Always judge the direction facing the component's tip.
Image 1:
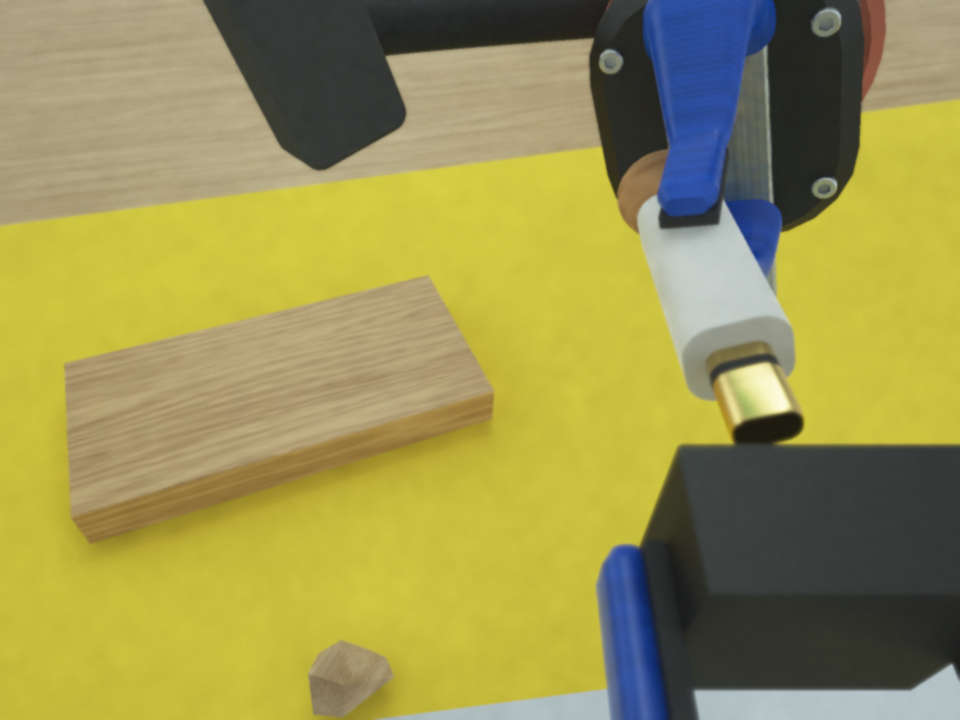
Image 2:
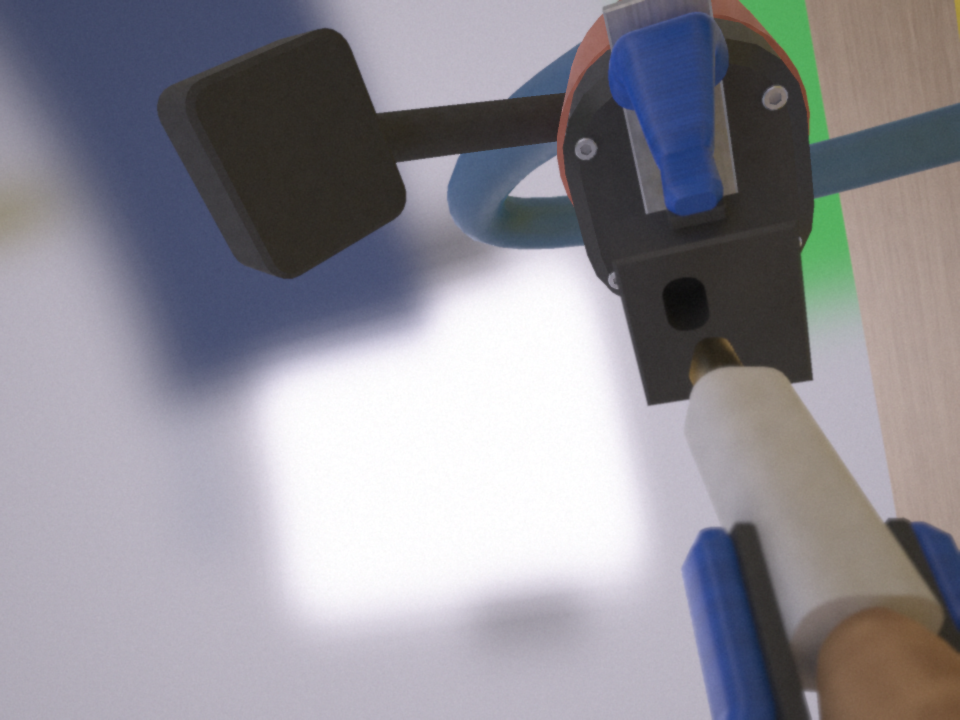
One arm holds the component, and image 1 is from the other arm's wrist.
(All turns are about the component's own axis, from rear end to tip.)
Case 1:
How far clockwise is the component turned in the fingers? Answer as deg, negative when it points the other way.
-2
